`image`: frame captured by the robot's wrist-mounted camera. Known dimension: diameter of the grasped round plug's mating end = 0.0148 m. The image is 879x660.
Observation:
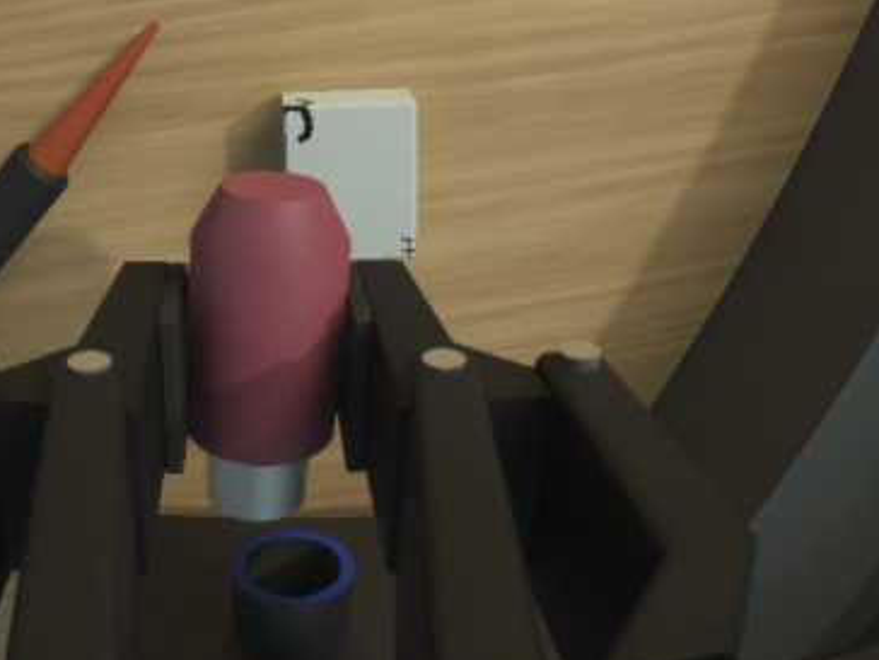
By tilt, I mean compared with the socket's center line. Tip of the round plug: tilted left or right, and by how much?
Left by 3°
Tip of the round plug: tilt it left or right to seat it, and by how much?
Right by 3°
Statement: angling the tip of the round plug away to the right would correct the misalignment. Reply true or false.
true
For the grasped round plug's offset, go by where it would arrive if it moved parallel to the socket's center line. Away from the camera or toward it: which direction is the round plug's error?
Toward the camera.
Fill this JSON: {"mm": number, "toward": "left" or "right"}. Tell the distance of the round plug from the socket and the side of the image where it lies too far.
{"mm": 6, "toward": "left"}
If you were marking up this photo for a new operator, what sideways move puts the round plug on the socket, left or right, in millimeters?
Right, 6 mm
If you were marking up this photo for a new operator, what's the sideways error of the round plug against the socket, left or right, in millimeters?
Left, 6 mm
